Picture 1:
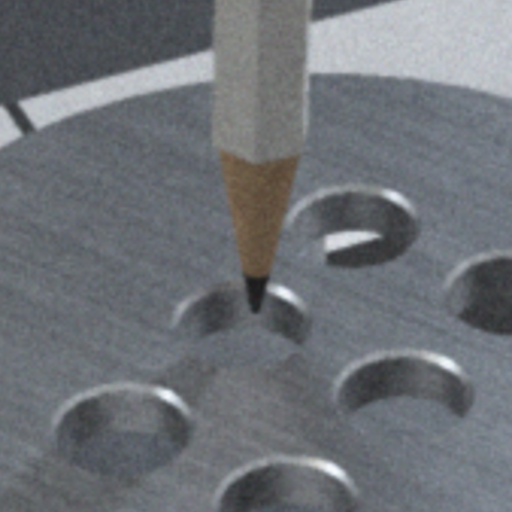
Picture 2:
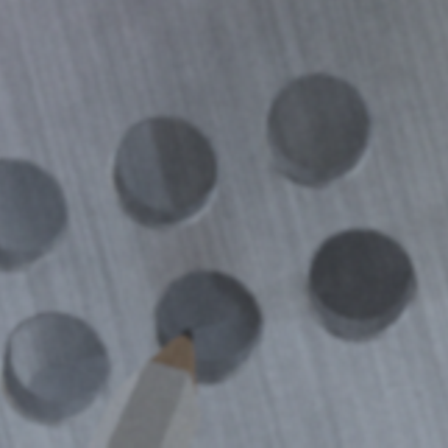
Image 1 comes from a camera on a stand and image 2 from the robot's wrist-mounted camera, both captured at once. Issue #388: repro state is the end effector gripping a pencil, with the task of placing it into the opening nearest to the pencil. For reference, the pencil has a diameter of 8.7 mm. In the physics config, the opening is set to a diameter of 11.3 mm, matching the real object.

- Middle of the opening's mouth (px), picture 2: (206, 327)
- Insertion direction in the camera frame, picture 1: [-0.03, 0.71, 0.70]
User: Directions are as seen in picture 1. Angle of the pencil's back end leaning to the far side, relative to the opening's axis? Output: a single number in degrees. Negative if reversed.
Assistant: 1
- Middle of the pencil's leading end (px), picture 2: (188, 332)
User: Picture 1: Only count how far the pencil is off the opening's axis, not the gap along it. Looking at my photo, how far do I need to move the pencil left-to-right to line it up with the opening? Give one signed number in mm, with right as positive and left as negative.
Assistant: -1.3 mm
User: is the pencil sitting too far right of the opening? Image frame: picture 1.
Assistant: yes
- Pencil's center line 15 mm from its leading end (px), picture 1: (259, 167)
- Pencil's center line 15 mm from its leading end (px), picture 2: (164, 390)
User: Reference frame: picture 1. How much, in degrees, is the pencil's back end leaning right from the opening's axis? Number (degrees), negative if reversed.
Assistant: 3
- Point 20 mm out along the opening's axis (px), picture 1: (231, 133)
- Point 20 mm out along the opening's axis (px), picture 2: (188, 409)
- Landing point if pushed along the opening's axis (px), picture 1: (255, 312)
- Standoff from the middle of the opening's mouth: 0.02 cm
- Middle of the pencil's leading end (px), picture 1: (255, 310)
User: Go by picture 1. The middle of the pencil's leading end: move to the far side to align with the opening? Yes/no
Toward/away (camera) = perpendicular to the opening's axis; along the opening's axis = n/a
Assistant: No
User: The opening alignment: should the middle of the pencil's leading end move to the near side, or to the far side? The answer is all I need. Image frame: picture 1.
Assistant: Near side
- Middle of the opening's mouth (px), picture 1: (241, 323)
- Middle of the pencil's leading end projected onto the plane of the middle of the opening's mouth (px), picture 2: (188, 331)
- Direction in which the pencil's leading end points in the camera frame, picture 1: [-0.09, 0.73, 0.68]
